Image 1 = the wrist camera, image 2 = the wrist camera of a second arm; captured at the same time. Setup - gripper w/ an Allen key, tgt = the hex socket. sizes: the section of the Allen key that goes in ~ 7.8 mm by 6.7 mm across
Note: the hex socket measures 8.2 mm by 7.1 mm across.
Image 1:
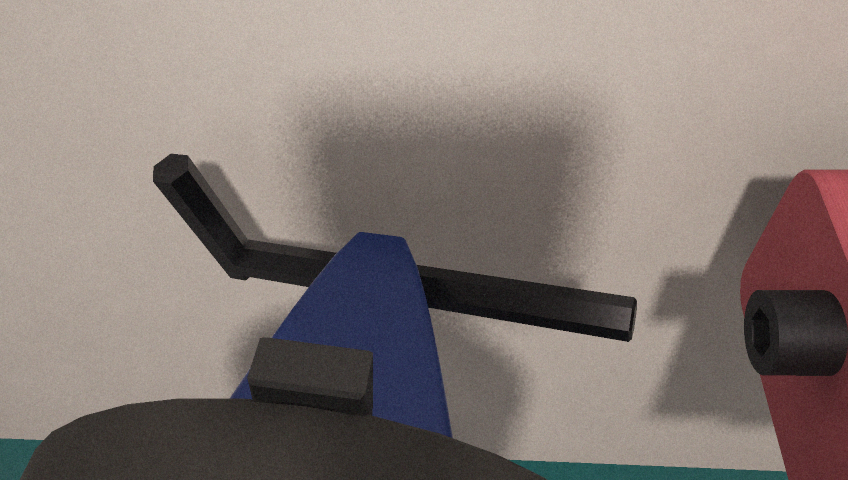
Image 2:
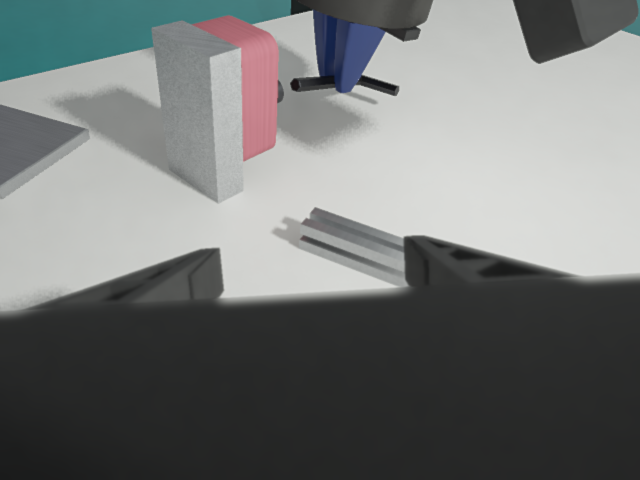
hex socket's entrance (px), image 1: [760, 332]
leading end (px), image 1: [634, 320]
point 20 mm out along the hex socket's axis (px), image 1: [636, 331]
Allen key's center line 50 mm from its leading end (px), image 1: [372, 278]
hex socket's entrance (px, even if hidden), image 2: [274, 89]
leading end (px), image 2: [295, 85]
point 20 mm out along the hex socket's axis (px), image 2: [301, 79]
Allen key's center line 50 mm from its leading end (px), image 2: [337, 81]
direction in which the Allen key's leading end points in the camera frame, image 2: [-0.50, 0.28, -0.82]
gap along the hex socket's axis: 19.1 mm
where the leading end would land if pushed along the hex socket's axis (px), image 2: [269, 94]
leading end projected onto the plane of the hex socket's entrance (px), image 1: [747, 320]

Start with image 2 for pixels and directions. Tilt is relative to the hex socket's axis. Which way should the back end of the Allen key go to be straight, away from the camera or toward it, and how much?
Toward the camera, 17 degrees.

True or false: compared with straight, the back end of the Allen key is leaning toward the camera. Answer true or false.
false

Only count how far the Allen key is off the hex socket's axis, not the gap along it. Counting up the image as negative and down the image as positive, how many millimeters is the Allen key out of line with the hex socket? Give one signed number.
+1.6 mm

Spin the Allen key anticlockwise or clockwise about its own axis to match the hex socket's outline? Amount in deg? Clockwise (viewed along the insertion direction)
anticlockwise, 3°

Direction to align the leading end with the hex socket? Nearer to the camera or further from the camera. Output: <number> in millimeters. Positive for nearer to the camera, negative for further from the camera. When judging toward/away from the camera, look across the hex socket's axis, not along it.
+5.2

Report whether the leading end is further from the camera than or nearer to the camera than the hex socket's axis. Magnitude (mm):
further, 5.2 mm
